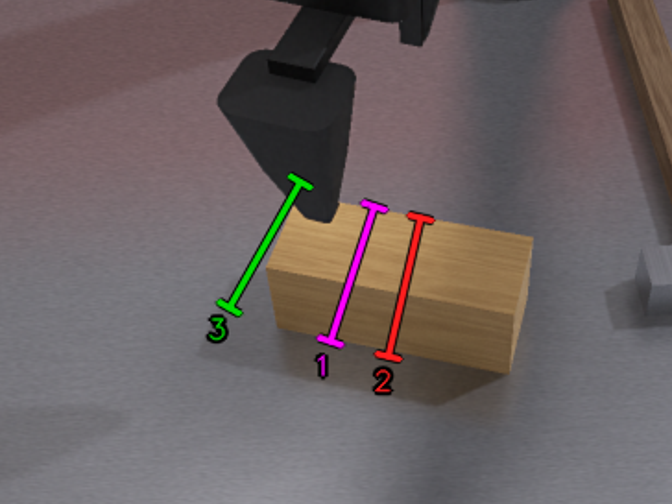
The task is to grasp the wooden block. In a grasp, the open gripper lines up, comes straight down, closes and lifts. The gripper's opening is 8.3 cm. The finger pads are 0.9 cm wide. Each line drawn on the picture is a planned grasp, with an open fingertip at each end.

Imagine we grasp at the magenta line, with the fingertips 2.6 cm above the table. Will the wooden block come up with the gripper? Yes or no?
Yes
